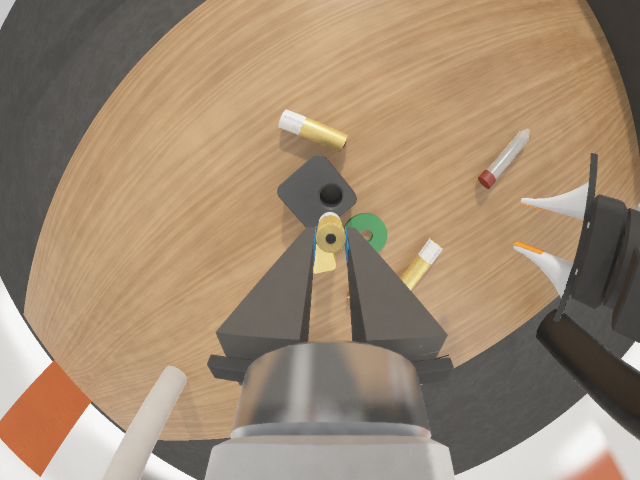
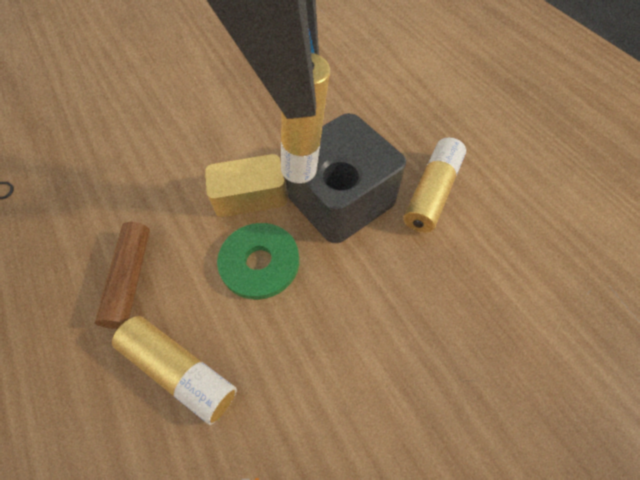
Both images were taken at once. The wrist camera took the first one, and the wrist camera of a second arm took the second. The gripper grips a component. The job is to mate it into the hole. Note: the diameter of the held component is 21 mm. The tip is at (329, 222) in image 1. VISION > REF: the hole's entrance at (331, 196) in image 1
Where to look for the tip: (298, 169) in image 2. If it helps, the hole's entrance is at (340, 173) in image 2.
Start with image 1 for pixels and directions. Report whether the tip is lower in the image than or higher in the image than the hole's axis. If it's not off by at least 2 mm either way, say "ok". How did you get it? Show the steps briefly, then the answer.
Tip at (329, 222), hole at (331, 196)
Gap along the axis ≈ 2.3 mm
Pushed straight in, it lands at (329, 222)
Its miss has a component of 25.7 px toward the bottom of the picture
Scale that way ≈ 1.02 px/mm
Offset = 25.7 / 1.02 = 25.2 mm
Answer: lower
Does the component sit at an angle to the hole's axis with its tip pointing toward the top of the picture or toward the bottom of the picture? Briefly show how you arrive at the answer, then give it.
Tip at (329, 222)
50 mm back along its center line: (330, 232)
If it were straight, that would be at (329, 240)
The difference has a component of 7.0 px toward the top of the picture
At about 1.24 px/mm, that's 7.0 / 1.24 = 5.6 mm
Its rear end leans asin(5.6 / 50) = 6° that way, so its tip points toward the bottom of the picture
Answer: down
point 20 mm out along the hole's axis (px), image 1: (331, 200)
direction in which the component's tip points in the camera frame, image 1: [0.03, -0.22, 0.98]
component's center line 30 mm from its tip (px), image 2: (301, 132)
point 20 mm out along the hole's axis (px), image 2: (341, 150)
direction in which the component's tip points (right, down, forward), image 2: [-0.10, 0.48, 0.87]
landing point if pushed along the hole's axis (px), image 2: (298, 171)
